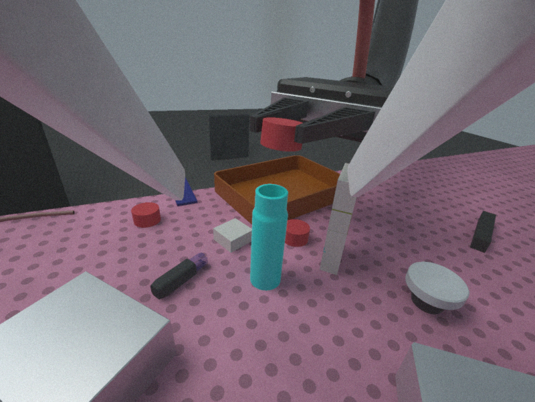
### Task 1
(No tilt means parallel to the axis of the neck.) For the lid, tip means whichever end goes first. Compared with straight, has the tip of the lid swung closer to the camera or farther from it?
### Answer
closer
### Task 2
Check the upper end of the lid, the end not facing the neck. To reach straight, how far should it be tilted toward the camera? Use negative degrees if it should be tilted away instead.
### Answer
4°
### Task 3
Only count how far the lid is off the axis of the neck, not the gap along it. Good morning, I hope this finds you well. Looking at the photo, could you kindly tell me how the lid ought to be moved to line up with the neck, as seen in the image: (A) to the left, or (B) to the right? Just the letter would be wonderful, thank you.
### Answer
A
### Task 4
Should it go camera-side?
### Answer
Yes.
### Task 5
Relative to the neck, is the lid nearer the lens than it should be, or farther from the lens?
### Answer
Farther
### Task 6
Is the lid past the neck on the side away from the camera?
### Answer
Yes
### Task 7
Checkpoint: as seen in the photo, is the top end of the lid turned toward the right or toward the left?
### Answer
right
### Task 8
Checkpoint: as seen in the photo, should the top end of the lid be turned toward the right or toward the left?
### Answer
left
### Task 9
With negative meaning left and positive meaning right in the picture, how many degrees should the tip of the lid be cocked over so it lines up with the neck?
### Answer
4°
